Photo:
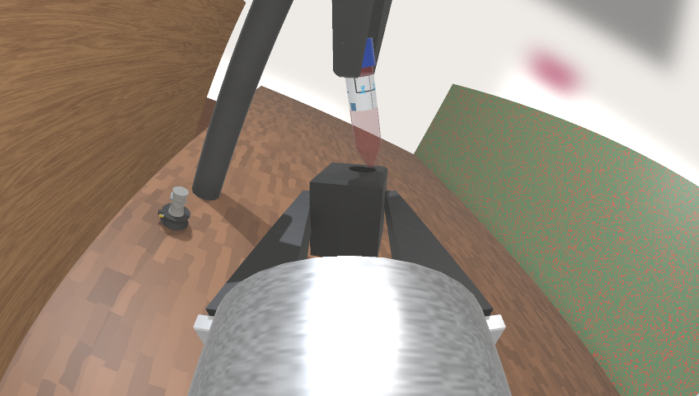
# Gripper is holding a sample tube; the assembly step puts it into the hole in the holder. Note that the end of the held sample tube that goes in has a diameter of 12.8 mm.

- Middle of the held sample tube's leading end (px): [370, 166]
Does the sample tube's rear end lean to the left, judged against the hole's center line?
Yes
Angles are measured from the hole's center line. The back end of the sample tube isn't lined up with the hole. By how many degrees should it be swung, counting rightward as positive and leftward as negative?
+9°
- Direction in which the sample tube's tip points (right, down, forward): [0.14, 0.85, 0.52]
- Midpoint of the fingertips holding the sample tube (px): [354, 81]
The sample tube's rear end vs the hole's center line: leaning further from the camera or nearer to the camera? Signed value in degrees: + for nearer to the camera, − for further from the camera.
13
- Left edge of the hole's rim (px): [349, 167]
